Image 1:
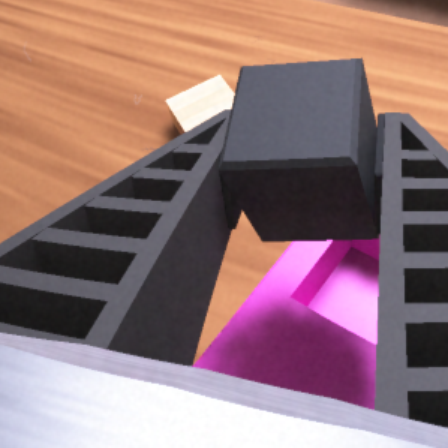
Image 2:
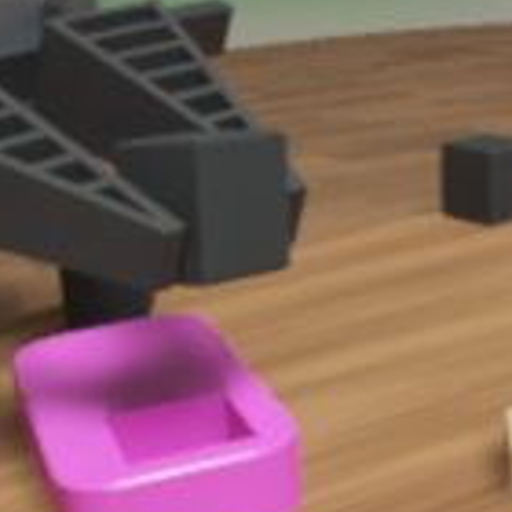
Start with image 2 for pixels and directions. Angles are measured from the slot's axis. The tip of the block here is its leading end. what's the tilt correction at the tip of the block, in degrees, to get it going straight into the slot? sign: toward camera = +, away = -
-8°

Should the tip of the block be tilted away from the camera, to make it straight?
Yes

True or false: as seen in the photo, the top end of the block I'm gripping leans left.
False

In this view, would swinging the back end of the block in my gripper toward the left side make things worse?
No

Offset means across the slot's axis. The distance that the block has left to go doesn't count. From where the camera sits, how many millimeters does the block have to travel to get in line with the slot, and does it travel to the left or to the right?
7.0 mm, to the left

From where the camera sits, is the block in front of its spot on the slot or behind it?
behind
